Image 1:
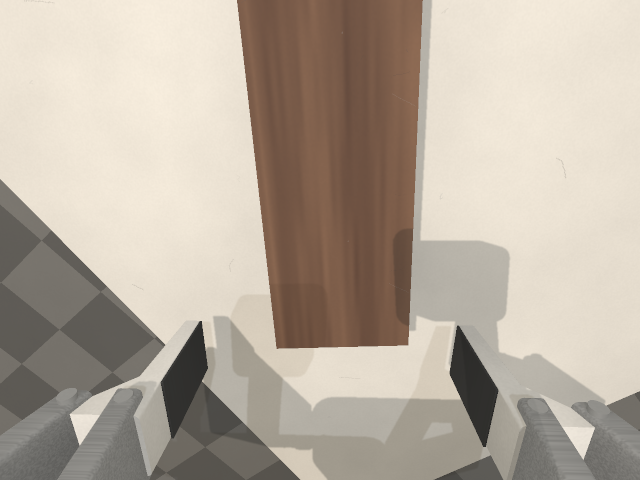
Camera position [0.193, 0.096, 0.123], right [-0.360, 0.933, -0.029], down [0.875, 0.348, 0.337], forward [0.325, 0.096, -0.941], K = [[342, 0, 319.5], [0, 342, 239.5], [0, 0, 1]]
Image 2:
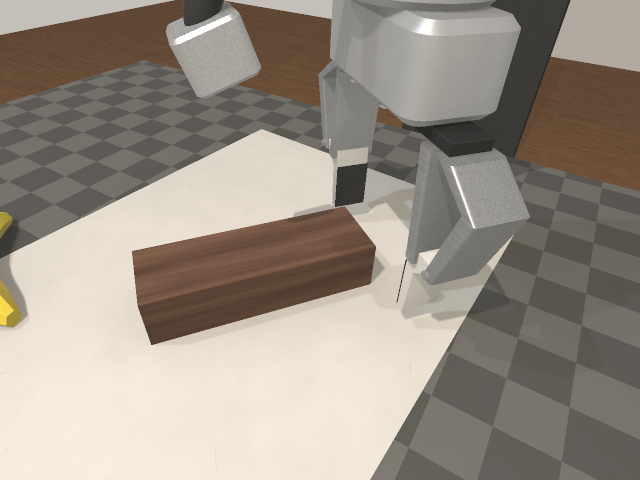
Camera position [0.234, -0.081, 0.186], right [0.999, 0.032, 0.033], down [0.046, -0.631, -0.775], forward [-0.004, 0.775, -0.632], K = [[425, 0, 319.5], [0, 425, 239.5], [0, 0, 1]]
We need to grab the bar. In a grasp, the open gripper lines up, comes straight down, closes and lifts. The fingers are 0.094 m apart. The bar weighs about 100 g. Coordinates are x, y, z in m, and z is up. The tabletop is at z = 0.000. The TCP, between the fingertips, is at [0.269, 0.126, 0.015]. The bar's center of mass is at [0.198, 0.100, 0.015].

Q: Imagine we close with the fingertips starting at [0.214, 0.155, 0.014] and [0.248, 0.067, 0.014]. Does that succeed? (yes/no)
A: yes
